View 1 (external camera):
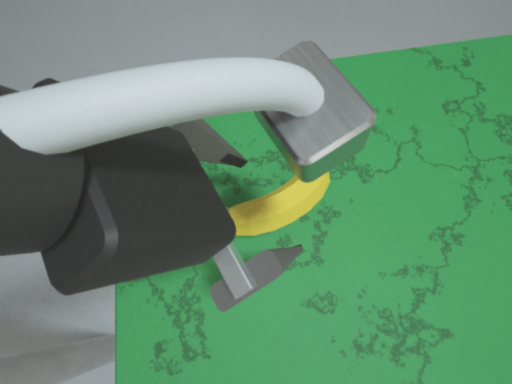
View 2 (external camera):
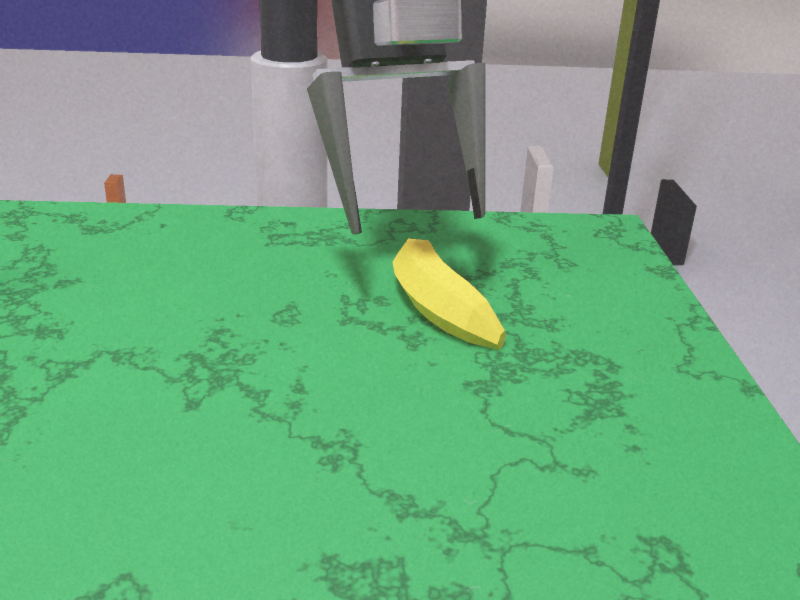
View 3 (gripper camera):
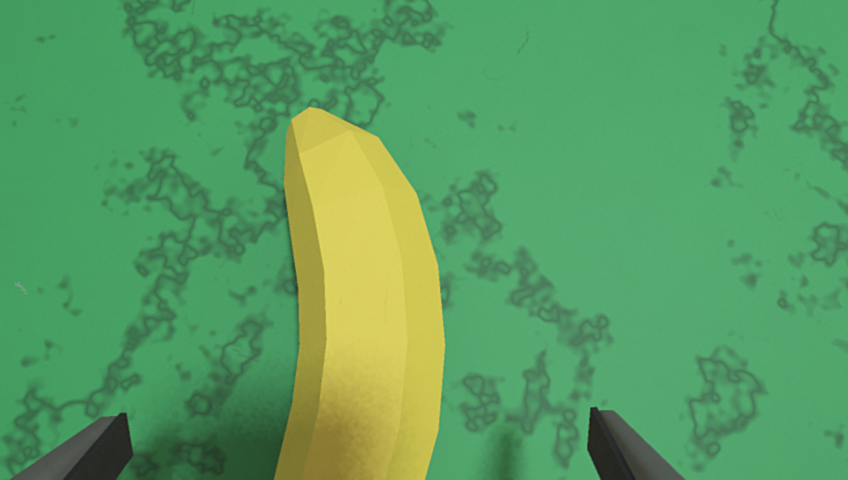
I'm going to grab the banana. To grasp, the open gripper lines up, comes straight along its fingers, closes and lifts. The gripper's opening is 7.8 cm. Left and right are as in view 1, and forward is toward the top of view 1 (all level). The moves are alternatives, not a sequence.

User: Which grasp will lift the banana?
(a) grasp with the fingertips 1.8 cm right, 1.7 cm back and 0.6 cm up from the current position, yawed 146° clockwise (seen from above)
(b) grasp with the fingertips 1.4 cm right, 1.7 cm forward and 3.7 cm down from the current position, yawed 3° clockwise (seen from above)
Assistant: (b)

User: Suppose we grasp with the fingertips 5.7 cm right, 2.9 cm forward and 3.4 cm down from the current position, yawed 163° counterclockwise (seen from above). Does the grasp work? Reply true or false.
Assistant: false

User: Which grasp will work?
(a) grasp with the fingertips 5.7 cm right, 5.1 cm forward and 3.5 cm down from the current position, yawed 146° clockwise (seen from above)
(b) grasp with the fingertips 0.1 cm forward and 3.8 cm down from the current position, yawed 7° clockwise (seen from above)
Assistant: (b)

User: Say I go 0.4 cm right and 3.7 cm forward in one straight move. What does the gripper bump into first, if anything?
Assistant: Nothing

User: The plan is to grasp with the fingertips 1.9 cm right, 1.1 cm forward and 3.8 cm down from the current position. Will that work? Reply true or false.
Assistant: true

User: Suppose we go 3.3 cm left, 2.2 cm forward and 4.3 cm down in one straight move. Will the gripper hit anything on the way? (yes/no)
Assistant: yes

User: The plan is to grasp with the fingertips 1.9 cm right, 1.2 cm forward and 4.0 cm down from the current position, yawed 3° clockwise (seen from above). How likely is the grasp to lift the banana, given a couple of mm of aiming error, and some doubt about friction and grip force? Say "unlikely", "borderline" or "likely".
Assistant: likely

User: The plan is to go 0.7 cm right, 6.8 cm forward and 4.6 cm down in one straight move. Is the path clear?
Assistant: No.

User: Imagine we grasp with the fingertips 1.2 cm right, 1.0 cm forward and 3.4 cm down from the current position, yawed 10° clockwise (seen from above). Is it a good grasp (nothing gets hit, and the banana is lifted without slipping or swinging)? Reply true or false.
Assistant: true

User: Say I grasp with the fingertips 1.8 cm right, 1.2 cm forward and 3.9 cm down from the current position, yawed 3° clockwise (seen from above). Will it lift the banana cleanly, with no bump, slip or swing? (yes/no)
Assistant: yes
